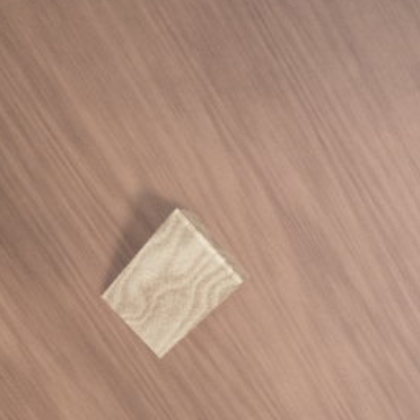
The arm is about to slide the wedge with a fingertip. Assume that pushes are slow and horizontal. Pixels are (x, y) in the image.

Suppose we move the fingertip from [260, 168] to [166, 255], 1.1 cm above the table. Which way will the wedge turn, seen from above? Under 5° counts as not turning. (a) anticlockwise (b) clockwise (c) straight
a
